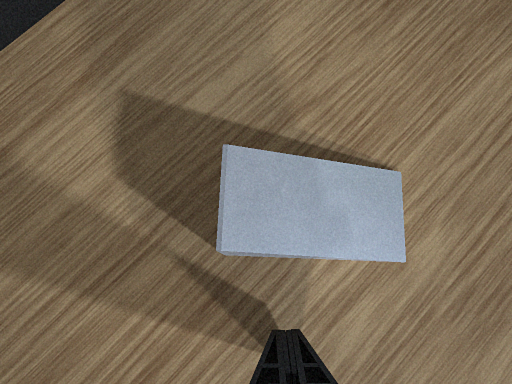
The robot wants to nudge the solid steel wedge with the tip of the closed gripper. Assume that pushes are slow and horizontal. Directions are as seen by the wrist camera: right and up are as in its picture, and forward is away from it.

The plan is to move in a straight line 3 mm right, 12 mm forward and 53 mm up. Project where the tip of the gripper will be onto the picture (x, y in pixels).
[290, 220]

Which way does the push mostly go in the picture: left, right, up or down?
up

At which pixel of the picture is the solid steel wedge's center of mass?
[291, 208]

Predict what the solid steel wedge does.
It slides along with almost no turn.
